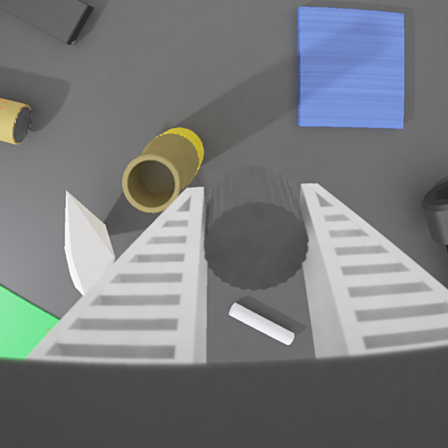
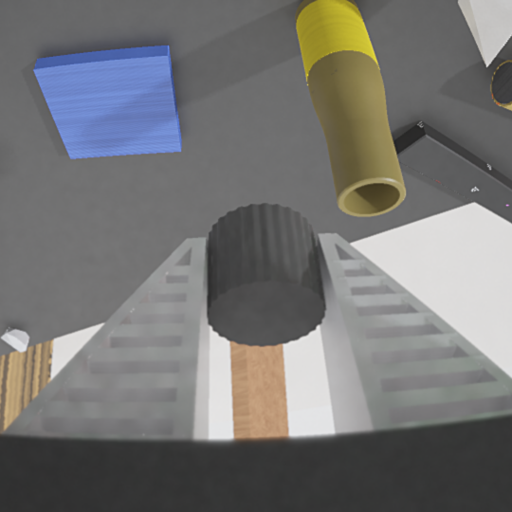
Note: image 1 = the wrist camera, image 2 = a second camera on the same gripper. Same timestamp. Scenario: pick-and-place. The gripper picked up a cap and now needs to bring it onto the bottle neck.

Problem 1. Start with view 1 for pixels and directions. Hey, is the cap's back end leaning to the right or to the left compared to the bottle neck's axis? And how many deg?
Right, 1°
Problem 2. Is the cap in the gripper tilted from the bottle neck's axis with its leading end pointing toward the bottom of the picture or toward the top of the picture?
Up
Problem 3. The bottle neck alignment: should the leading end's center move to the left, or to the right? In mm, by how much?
Left, 27.5 mm
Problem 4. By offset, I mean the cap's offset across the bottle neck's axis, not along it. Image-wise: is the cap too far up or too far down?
Too far down
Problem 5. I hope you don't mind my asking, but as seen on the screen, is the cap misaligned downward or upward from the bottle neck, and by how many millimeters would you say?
Downward, 3.3 mm
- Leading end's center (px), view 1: (251, 207)
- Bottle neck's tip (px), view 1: (150, 184)
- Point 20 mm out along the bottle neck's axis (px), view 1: (136, 201)
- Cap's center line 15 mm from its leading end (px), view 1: (255, 239)
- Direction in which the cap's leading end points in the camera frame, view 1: [0.00, -0.49, 0.87]
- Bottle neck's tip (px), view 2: (372, 199)
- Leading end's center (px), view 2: (261, 241)
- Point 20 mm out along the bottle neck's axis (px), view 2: (386, 276)
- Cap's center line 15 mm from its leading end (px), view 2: (265, 299)
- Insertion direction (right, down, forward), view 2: [-0.04, -0.91, 0.42]
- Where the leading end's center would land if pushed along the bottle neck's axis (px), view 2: (257, 192)
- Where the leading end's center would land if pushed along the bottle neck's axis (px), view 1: (249, 195)
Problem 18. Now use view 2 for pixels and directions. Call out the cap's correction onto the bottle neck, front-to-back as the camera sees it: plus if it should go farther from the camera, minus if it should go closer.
+9.6 mm
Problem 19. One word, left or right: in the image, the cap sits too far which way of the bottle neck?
left
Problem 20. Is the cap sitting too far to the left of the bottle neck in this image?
Yes
